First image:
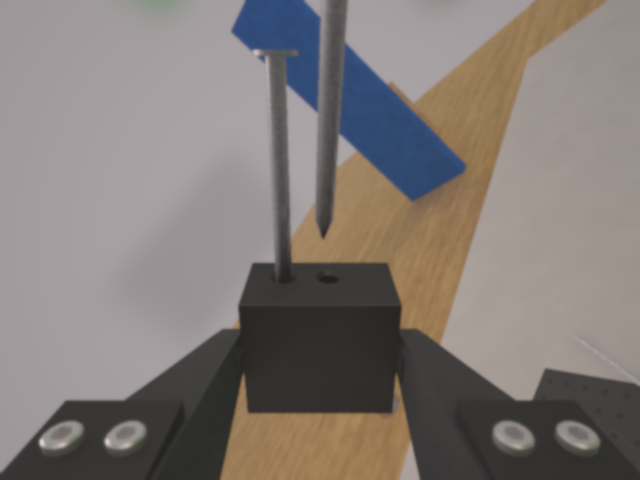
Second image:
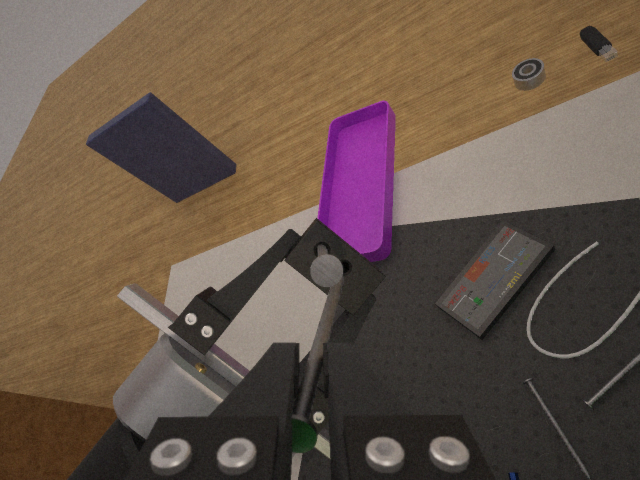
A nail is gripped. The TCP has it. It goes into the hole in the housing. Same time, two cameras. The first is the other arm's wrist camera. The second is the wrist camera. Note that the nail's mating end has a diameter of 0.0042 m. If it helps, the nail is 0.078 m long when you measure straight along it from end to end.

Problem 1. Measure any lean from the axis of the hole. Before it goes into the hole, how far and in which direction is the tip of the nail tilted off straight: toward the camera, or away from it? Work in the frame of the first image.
19° away from the camera
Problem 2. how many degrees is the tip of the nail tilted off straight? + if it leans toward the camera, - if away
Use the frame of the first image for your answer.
-19°
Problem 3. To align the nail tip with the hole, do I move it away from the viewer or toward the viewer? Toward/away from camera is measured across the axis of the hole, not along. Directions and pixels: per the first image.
away
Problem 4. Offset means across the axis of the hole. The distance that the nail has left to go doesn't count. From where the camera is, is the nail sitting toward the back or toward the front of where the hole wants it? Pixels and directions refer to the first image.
front
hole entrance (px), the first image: (329, 276)
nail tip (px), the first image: (323, 238)
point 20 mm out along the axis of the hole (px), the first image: (329, 199)
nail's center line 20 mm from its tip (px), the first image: (326, 166)
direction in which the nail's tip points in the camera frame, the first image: [-0.03, 0.74, 0.68]
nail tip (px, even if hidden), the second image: (340, 272)
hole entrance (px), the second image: (343, 267)
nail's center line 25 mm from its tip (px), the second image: (331, 305)
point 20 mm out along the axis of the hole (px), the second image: (347, 276)
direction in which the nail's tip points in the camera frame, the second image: [0.17, -0.36, 0.92]
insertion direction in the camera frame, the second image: [-0.02, -0.09, 1.00]
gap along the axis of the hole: 10.8 mm
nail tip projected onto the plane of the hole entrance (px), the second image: (338, 267)
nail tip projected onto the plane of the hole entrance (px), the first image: (323, 279)
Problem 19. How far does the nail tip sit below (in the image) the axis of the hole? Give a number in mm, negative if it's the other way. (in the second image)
0.0
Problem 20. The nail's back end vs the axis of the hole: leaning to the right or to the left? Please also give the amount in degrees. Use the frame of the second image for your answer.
11° left
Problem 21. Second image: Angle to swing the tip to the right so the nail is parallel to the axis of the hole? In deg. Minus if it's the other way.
-11
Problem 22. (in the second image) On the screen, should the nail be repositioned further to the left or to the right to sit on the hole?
It should be repositioned further to the right.
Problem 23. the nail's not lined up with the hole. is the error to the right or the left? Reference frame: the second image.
to the left
